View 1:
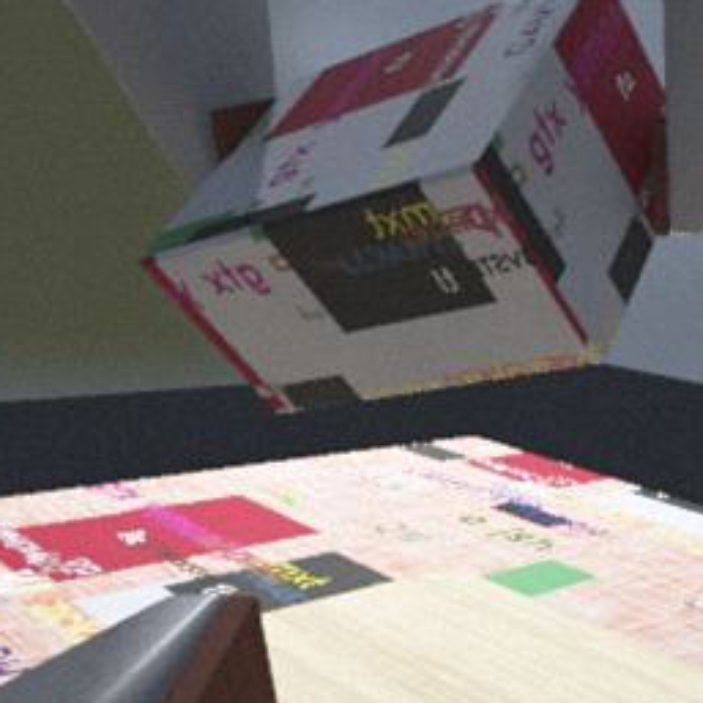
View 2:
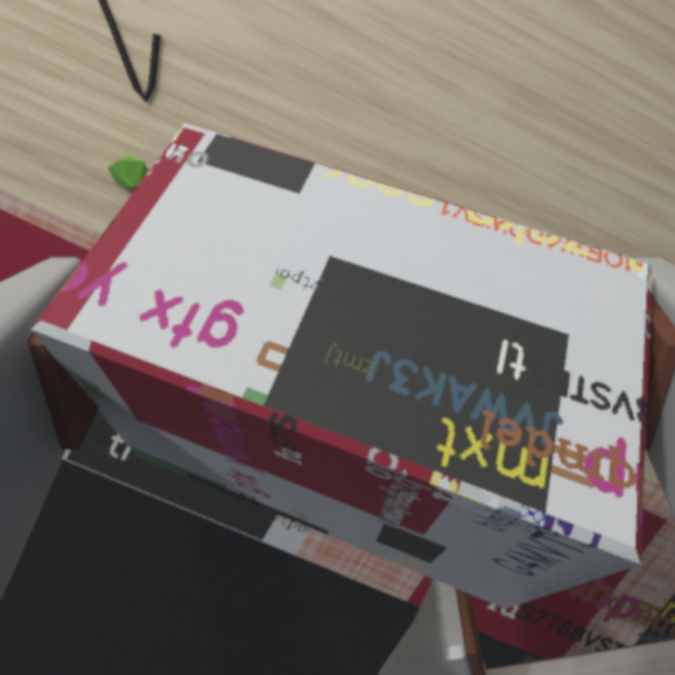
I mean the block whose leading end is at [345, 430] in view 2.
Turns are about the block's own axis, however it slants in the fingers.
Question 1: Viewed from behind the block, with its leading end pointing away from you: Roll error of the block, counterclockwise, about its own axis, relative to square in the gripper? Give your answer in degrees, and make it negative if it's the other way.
-19
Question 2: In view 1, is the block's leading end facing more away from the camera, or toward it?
toward
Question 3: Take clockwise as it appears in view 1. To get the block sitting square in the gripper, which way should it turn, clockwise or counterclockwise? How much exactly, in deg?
19° clockwise
